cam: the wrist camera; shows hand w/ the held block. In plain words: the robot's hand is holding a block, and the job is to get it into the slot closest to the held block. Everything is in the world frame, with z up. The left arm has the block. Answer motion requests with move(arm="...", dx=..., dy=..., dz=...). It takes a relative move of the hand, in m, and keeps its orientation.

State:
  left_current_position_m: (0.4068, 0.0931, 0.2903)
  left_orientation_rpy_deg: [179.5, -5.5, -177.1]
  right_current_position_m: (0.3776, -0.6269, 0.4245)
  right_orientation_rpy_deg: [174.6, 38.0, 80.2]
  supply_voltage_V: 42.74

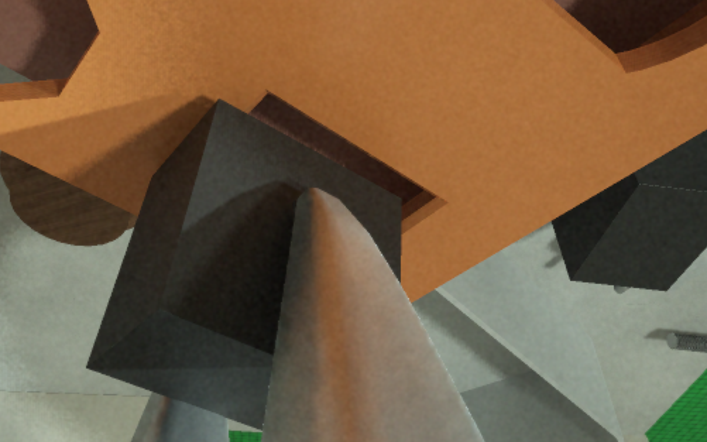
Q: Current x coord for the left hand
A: 0.4068

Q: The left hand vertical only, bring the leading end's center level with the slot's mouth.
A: move(arm="left", dx=0.0000, dy=0.0000, dz=-0.0038)
